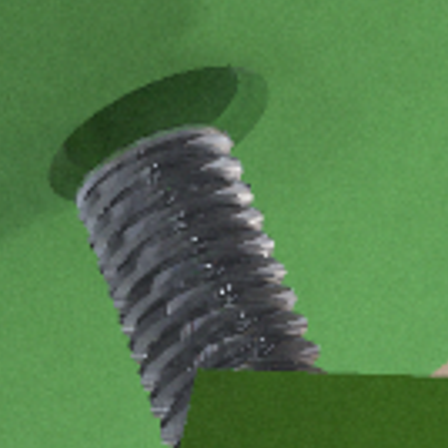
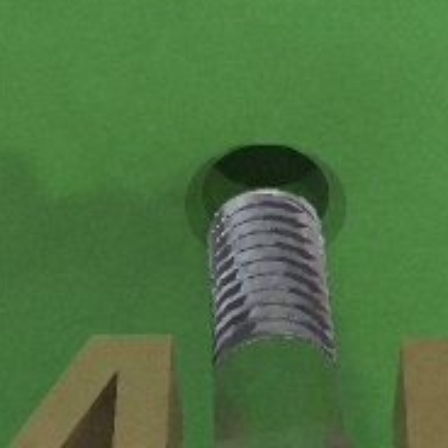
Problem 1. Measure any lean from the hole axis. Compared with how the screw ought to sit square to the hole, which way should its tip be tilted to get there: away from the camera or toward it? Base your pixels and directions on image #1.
Away from the camera

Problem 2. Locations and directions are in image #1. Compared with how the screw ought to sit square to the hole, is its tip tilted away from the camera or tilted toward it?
Toward it

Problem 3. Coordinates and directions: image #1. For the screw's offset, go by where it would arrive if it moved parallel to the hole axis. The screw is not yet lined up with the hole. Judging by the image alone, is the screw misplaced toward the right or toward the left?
Toward the left

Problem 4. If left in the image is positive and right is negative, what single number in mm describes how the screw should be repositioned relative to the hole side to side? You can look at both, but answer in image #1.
-0.9 mm
